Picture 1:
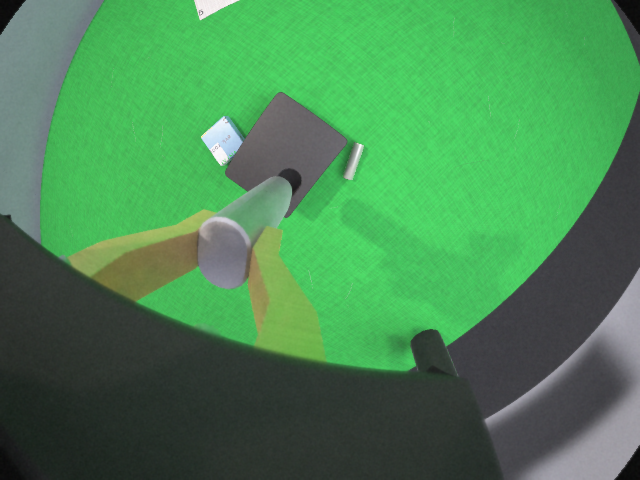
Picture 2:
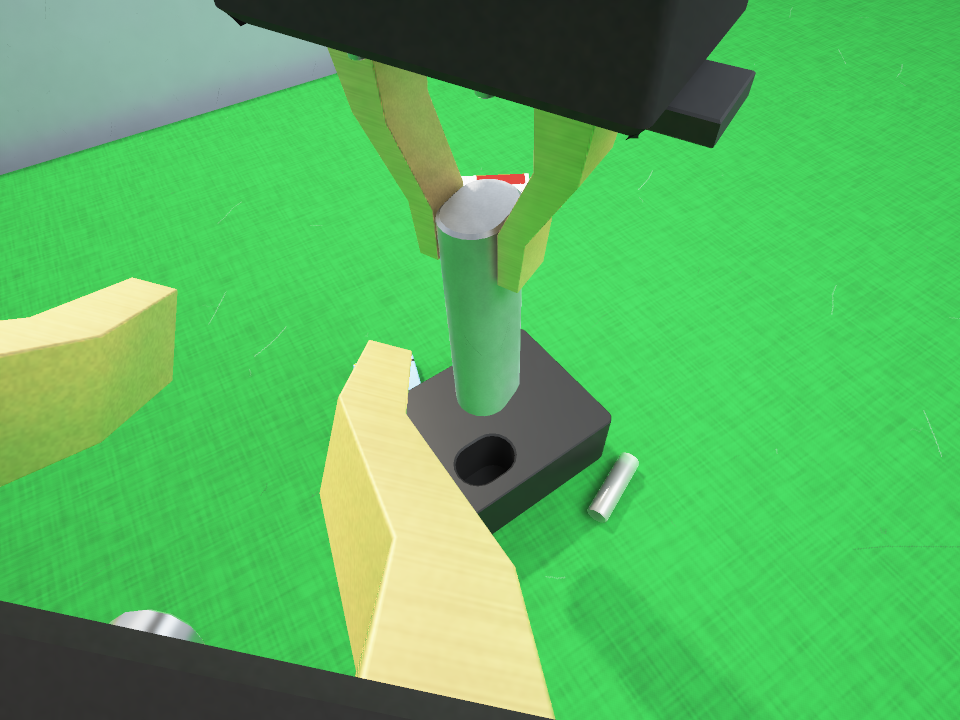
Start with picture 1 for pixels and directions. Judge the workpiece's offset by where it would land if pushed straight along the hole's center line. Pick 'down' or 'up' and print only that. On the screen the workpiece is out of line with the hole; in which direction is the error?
up
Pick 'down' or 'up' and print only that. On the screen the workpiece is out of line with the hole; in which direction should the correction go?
down
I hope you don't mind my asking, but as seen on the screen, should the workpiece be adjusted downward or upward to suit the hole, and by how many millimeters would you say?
Downward, 2.7 mm
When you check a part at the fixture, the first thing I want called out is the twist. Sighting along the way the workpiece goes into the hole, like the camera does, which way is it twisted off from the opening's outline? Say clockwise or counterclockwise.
counterclockwise
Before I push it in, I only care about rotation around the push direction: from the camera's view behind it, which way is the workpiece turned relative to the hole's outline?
Counterclockwise
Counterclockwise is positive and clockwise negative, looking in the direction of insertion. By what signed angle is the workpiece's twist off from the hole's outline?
+22°
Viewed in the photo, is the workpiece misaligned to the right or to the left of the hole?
Right
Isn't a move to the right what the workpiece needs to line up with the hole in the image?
No
